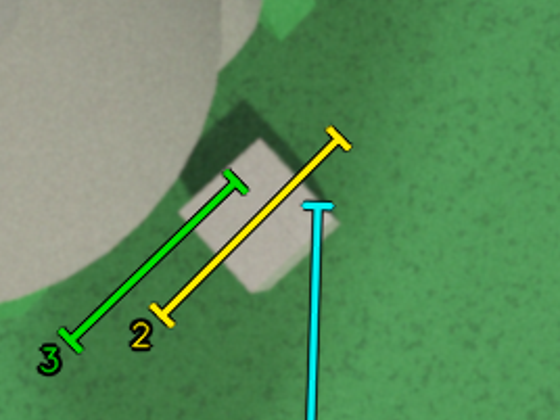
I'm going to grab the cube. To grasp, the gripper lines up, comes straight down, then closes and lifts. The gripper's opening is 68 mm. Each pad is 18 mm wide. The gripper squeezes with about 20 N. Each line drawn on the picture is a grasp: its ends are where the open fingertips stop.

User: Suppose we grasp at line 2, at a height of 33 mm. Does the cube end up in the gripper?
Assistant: No
